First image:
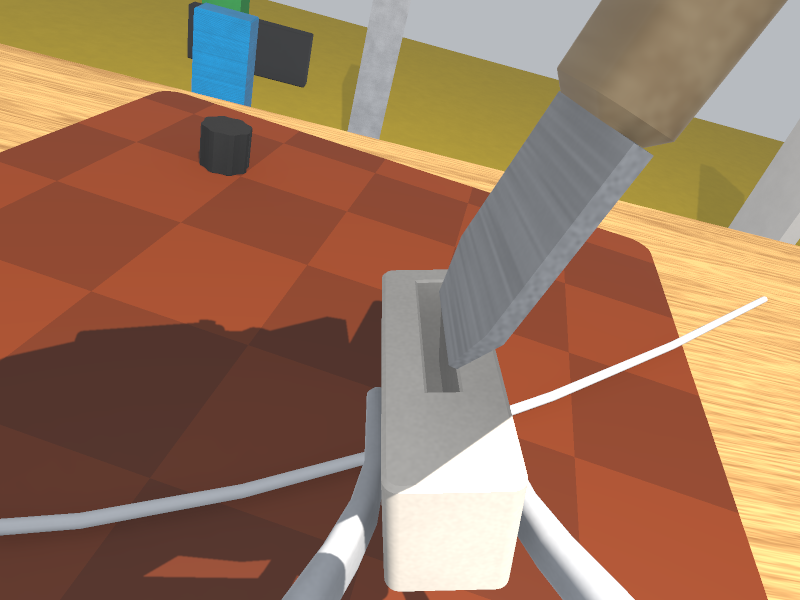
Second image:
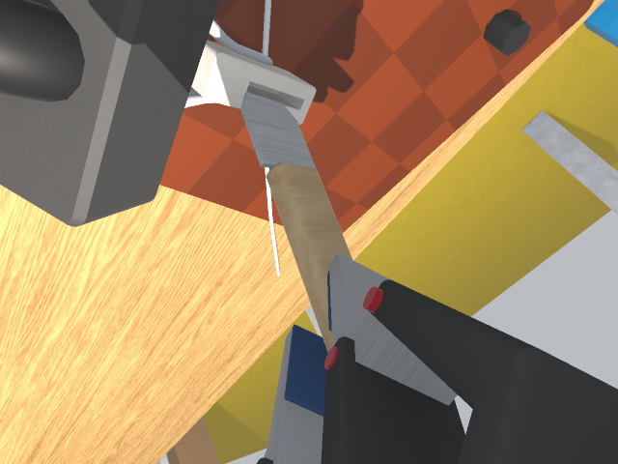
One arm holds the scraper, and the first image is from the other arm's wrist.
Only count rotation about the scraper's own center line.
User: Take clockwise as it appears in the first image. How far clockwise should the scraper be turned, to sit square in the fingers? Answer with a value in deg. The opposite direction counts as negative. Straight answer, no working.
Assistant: +6
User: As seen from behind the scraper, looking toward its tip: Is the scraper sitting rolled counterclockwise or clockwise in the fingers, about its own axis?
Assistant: counterclockwise
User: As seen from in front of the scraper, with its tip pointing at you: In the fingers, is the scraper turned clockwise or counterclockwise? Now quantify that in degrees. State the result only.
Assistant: 6° clockwise
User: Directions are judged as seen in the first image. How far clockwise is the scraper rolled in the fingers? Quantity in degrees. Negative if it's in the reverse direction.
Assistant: -6
